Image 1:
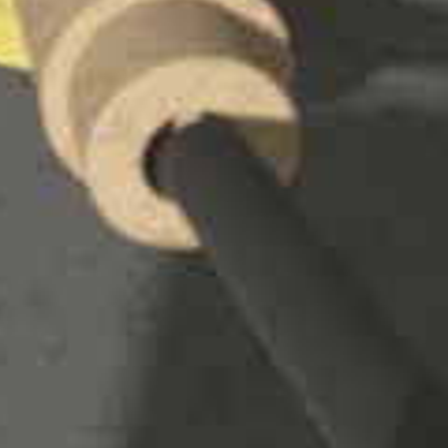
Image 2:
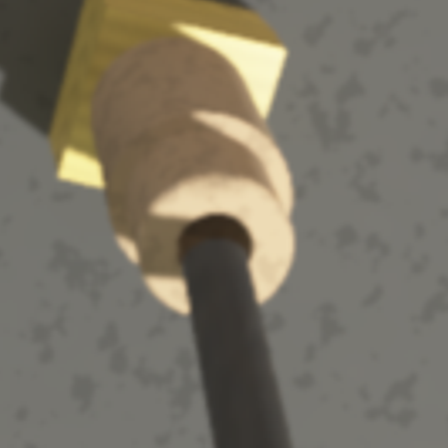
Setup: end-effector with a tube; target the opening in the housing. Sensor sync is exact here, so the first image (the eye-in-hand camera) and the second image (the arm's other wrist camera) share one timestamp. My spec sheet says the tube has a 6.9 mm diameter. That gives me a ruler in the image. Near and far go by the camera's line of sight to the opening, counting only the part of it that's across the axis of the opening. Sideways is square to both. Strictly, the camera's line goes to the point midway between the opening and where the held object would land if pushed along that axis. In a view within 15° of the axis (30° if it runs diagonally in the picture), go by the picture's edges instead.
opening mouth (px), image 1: (193,158)
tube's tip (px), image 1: (204,162)
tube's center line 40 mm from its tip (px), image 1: (351,360)
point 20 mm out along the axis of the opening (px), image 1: (244,293)
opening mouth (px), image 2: (215,248)
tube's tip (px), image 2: (215,266)
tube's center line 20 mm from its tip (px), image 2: (243,400)
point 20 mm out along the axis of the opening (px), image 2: (246,343)
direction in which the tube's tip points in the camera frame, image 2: [0.00, -0.42, 0.91]
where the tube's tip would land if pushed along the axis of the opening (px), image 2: (212,255)
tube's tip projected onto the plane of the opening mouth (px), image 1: (198,147)

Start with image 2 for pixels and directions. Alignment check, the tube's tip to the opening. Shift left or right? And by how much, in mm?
right, 0.6 mm

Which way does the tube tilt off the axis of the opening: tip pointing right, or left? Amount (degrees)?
right, 4°

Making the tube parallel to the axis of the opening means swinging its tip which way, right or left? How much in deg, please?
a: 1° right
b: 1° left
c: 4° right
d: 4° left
d

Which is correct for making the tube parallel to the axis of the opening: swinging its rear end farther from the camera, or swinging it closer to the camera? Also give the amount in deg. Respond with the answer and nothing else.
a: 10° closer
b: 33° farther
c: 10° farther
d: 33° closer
a

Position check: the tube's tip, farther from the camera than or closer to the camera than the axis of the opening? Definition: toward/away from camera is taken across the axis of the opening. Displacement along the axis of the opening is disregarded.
farther

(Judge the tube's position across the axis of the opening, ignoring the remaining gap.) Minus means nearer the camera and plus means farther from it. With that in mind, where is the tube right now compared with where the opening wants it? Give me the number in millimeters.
+0.7 mm
